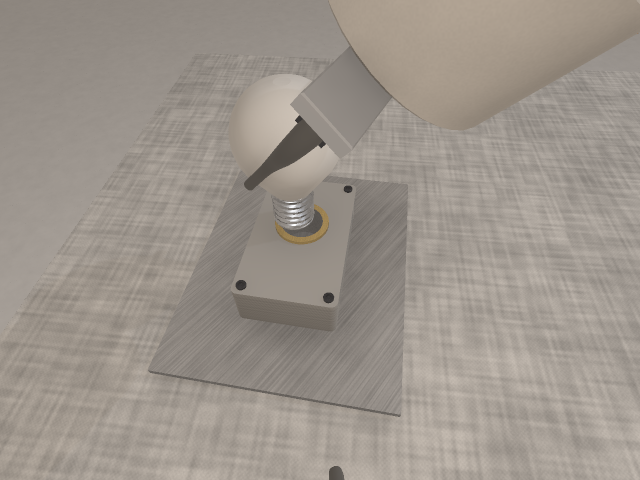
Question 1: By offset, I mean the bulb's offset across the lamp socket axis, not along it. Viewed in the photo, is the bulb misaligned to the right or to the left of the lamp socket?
Left
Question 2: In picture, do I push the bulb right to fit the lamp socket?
Yes
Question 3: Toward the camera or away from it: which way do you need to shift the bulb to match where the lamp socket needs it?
Toward
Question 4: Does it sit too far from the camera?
Yes.
